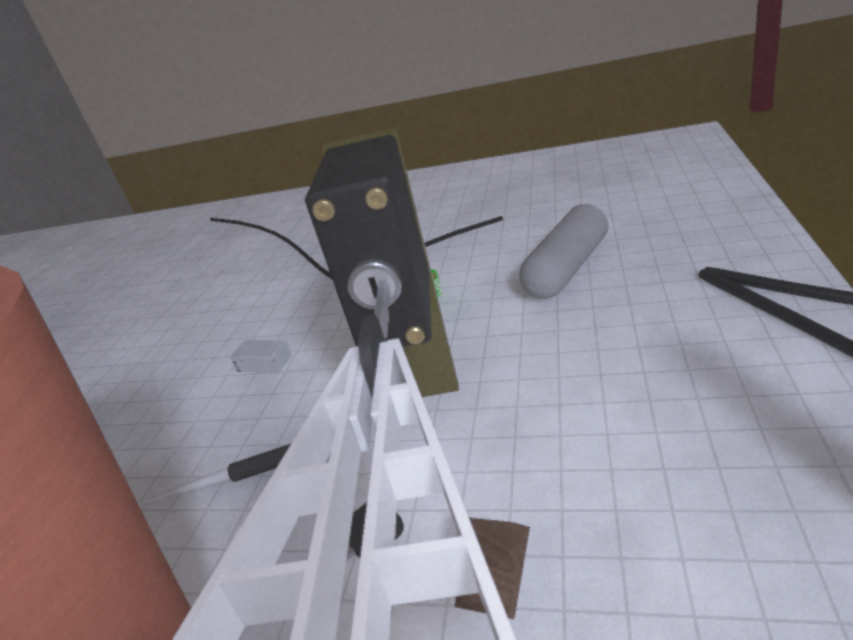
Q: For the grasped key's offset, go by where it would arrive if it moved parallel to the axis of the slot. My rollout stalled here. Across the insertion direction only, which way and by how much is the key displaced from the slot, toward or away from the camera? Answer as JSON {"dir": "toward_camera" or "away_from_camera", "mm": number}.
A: {"dir": "toward_camera", "mm": 1.3}
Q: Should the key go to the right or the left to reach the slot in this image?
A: The left
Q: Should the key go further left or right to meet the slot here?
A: left
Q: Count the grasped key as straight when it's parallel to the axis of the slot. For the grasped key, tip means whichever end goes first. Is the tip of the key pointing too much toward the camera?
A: No
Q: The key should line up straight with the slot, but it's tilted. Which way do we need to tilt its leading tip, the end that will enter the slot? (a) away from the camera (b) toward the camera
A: b
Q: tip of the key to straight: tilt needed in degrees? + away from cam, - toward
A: -2°
